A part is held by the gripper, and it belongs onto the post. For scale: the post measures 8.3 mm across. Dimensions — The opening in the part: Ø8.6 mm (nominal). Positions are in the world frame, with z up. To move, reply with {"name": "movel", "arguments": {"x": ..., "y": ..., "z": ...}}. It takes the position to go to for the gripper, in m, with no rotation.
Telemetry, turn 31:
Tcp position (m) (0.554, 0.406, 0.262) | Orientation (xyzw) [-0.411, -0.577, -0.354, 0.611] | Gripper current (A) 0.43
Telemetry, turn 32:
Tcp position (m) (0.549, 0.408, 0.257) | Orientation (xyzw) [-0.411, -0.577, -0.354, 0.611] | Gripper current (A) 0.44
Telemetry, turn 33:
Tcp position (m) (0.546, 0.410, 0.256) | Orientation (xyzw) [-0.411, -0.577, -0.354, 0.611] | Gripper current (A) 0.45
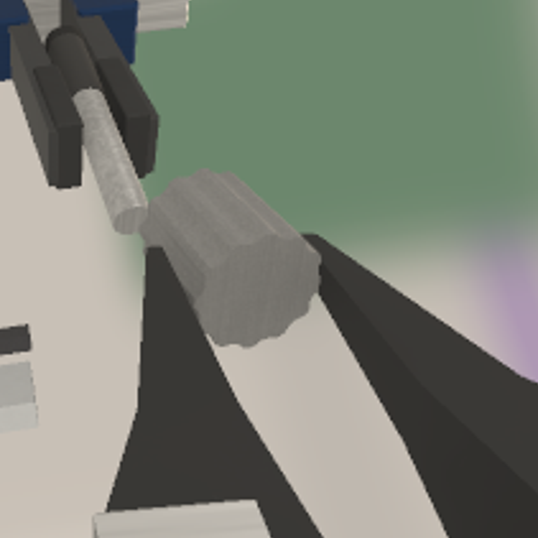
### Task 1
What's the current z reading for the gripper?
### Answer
0.256 m

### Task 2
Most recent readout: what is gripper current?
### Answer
0.45 A

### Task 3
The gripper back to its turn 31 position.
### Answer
{"name": "movel", "arguments": {"x": 0.554, "y": 0.406, "z": 0.262}}
